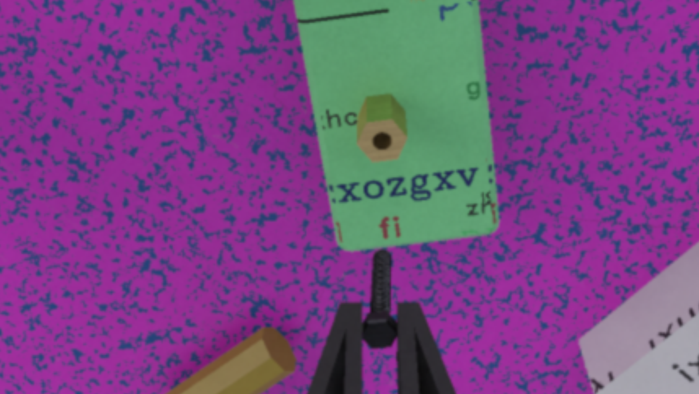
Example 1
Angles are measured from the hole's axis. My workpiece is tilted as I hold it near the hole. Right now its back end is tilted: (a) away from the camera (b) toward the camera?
b
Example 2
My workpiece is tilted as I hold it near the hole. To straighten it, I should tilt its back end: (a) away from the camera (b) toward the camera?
a
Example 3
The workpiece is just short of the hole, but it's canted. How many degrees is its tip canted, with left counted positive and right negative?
-1.7°
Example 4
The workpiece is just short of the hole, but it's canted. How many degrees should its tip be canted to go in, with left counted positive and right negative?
+1.7°
